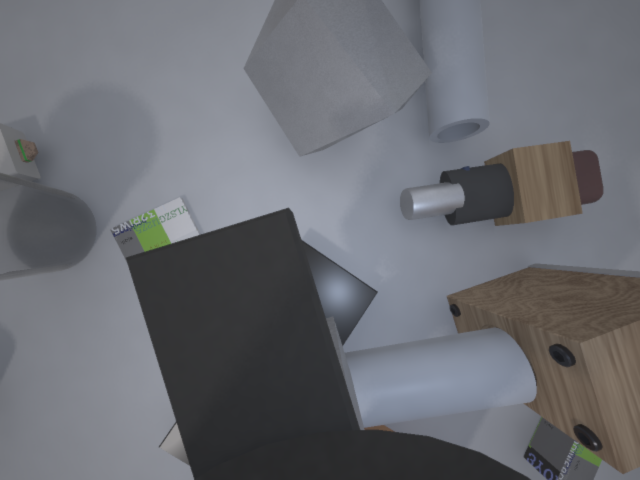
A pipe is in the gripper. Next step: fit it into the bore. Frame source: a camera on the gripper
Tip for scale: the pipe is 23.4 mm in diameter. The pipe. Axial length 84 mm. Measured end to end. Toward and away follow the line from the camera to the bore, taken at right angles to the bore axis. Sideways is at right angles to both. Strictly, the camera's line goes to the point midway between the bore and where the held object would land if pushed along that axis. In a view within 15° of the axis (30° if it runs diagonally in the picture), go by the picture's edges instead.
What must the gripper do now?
Swing the pipe's rear end 9.7° down in the image and 2.1° toward the camera, pivoting on its leading end. Shift the pipe 0.19 cm up in the image and 0.34 cm away from the camera. Then slide it straight in.
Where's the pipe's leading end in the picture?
[508, 362]
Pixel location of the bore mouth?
[504, 356]
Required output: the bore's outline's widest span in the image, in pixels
83 px
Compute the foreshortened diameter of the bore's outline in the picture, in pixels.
33 px
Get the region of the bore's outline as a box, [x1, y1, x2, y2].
[479, 324, 536, 392]
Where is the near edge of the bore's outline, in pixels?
[522, 349]
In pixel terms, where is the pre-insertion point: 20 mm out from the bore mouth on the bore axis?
[455, 375]
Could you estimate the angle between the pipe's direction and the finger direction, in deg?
93.3°
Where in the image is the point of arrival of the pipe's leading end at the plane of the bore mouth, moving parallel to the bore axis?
[513, 360]
